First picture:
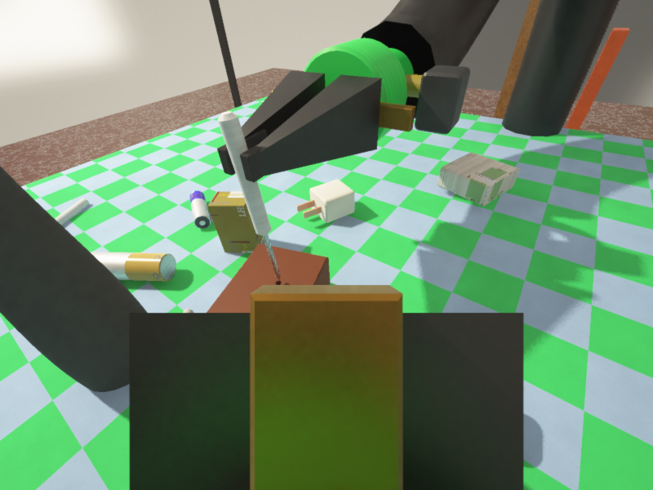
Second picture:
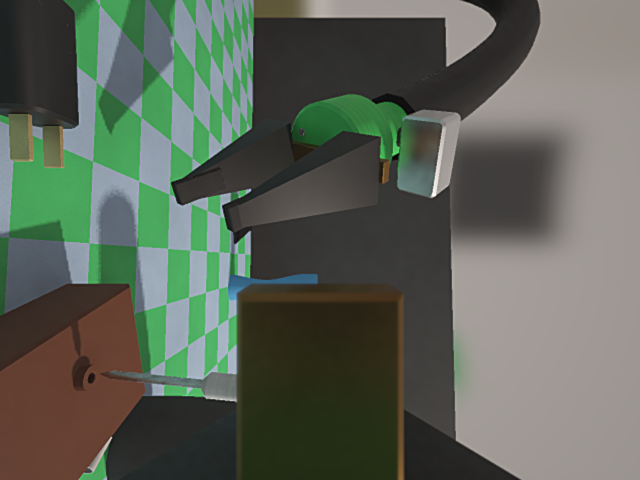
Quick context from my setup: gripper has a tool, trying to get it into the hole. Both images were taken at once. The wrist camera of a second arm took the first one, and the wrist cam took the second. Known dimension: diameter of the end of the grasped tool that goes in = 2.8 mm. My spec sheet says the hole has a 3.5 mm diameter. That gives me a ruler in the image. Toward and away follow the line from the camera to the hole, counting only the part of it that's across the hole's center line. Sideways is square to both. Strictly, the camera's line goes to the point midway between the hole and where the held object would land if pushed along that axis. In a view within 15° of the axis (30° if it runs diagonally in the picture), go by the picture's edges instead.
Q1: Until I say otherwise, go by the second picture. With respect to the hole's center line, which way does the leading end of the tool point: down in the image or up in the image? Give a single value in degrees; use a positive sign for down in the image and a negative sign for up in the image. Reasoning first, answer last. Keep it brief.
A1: Leading end at [100, 373]
30 mm back along its center line: [189, 382]
If it were straight, that would be at [189, 373]
The difference has a component of 9.1 px down in the image
At about 3.28 px/mm, that's 9.1 / 3.28 = 2.8 mm
Its rear end leans asin(2.8 / 30) = 5° that way, so its leading end points up in the image
Answer: -5
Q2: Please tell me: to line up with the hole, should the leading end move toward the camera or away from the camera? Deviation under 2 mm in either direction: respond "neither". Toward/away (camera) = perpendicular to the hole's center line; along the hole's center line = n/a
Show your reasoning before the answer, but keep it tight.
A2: The second picture: leading end at [100, 373], hole at [91, 377]
The first picture: leading end at [279, 280], hole at [278, 282]
Let g be the gap along the axis, d the offset away from the second picture's camera, and s the offset downward in the second picture
s ≈ -1.2 mm
In the second picture it looks 2.1 mm out along the axis: 0.84 g + 0.55 d = 2.1
In the first picture it looks 0.9 mm across the axis (right is positive): -0.95 d - 0.31 s = 0.9
Solving: g = 2.9 mm, d = -0.6 mm
Answer: neither
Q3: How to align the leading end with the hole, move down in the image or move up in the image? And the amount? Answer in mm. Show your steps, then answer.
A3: Leading end at [100, 373], hole at [91, 377]
Gap along the axis ≈ 2.9 mm
Pushed straight in, it lands at [91, 373]
Its miss has a component of 4.0 px up in the image
Scale that way ≈ 3.33 px/mm
Offset = 4.0 / 3.33 = 1.2 mm
Answer: 1.2 mm down
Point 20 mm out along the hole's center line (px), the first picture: [273, 259]
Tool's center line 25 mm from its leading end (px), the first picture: [269, 247]
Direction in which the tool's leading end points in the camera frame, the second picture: [-1.00, -0.10, 0.00]
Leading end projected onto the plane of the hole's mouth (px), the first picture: [280, 283]
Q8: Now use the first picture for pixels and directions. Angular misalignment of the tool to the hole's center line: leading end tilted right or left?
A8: Right
